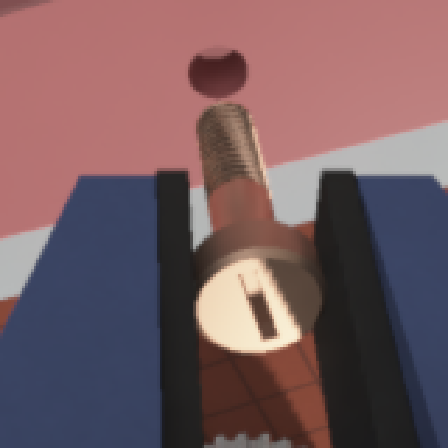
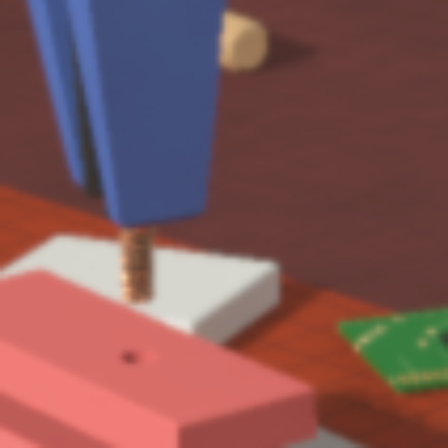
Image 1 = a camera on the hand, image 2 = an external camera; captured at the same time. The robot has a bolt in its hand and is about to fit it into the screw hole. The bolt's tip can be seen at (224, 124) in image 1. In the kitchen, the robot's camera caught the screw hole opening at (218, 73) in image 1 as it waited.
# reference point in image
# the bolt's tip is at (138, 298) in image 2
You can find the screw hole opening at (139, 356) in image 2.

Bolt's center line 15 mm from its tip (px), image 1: (245, 234)
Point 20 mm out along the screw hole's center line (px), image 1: (232, 204)
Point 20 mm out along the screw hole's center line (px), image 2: (135, 225)
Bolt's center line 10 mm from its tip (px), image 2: (137, 233)
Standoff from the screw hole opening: 9 mm
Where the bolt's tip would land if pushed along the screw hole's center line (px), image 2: (140, 356)
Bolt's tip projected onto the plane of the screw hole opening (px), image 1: (218, 71)

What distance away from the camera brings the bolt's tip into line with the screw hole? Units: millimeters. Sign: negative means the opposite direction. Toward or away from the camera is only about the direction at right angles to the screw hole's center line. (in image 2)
0

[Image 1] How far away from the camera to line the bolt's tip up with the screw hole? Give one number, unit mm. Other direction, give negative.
0
